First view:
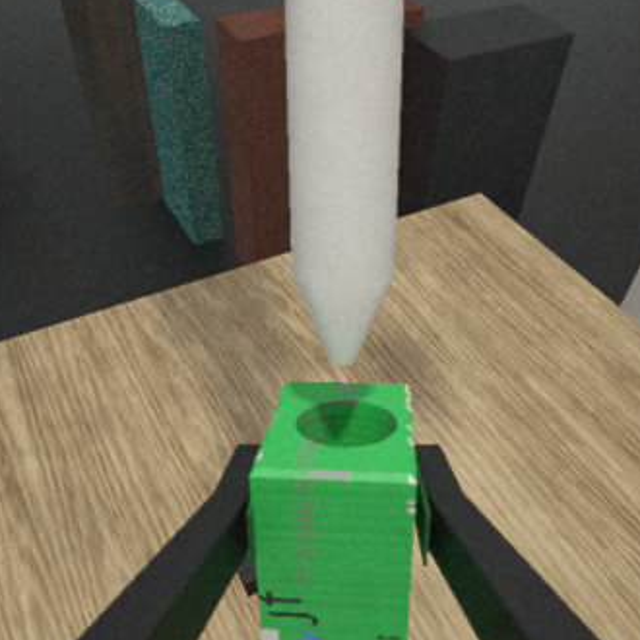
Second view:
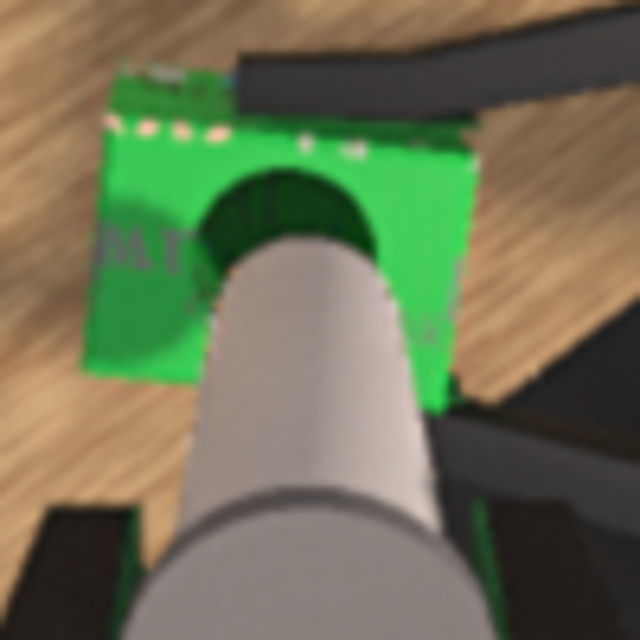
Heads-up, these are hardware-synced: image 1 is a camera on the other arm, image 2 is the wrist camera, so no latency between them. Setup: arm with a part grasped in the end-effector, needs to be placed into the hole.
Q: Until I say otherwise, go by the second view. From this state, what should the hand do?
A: Swing the part's back end 3° right, pivoting on its tip. Move the part 1.9 mm left. Then guide it straight in.
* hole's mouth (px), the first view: (346, 422)
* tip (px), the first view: (342, 361)
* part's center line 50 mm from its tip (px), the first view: (343, 144)
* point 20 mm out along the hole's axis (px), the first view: (346, 351)
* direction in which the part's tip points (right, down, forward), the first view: [0.00, 0.93, 0.38]
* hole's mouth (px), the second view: (284, 259)
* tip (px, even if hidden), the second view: (304, 294)
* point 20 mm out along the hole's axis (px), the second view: (291, 290)
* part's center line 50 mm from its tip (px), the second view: (305, 393)
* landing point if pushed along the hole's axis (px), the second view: (297, 266)
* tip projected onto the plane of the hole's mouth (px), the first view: (343, 425)
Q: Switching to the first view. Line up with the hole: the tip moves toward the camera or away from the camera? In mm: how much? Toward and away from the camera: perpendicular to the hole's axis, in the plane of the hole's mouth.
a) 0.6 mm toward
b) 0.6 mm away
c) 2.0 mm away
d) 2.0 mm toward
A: c
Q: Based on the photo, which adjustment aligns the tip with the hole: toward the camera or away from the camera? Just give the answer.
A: away
